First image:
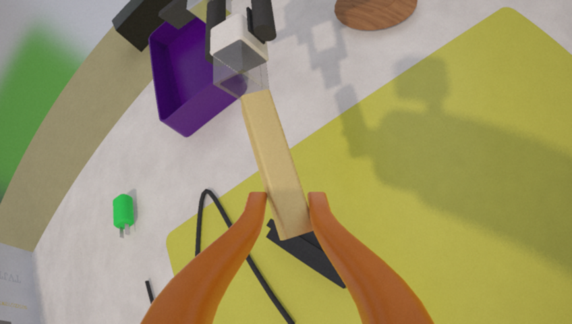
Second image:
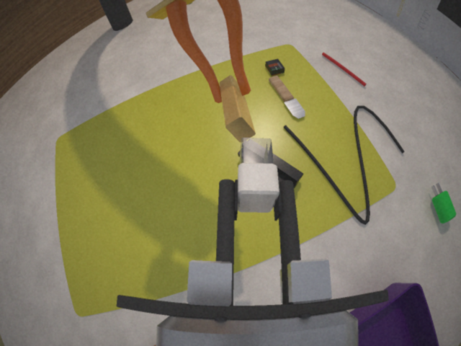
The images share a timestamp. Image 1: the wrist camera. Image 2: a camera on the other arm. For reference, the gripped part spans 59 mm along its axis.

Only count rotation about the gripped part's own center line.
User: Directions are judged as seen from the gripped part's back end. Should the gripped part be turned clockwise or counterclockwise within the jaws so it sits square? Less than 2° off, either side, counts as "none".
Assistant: counterclockwise
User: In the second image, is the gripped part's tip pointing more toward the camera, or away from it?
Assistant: toward
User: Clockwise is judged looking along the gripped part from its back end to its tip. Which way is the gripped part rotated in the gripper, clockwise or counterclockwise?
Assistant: clockwise
